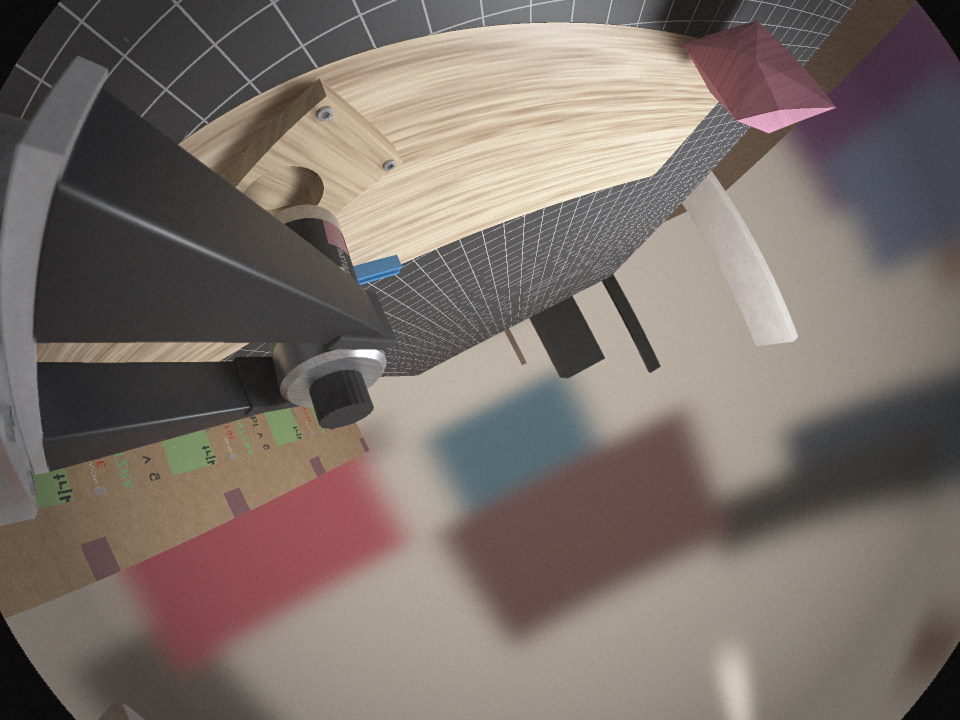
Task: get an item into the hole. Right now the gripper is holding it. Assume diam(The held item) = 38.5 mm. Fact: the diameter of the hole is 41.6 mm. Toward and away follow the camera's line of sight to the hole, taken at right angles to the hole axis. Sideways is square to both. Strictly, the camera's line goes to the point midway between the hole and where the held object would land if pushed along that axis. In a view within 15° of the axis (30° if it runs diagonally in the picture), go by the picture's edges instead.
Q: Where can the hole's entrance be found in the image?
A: [282, 199]

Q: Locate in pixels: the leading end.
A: [299, 236]

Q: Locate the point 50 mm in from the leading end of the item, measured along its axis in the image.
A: [319, 327]

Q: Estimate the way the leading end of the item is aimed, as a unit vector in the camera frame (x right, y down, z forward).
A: [-0.44, -0.84, 0.32]

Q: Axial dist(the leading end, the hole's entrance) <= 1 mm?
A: no

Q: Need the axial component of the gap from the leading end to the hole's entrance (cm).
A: 2.1 cm

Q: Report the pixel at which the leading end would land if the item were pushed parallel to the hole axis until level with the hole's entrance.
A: [289, 203]

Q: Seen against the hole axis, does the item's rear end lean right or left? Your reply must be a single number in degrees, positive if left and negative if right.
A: 5

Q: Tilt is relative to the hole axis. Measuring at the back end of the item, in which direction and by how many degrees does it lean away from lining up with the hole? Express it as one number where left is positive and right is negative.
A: +5°

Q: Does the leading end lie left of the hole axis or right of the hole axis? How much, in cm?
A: right, 0.3 cm

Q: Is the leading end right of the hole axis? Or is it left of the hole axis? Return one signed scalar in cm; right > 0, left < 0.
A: 0.3

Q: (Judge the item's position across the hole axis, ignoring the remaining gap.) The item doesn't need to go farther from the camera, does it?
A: No, it doesn't.

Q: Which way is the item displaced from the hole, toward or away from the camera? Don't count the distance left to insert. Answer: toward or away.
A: away

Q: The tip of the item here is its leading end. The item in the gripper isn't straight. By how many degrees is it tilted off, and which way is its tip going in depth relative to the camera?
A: 13°, tip away from the camera

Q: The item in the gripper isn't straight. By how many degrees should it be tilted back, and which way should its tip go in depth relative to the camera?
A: 13°, tip toward the camera
